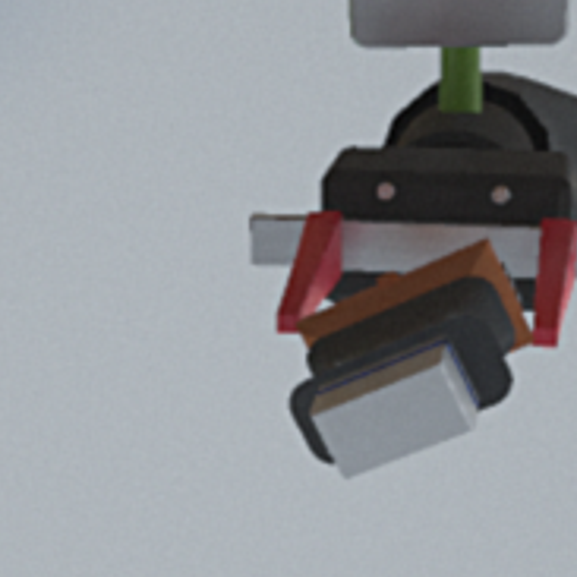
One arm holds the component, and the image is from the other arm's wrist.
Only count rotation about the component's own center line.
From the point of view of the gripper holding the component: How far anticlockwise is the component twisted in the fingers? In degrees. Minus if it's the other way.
-27
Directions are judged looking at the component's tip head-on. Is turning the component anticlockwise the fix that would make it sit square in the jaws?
no
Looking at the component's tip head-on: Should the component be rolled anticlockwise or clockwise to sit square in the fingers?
clockwise
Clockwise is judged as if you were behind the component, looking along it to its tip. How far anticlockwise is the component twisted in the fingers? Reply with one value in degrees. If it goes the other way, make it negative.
-27
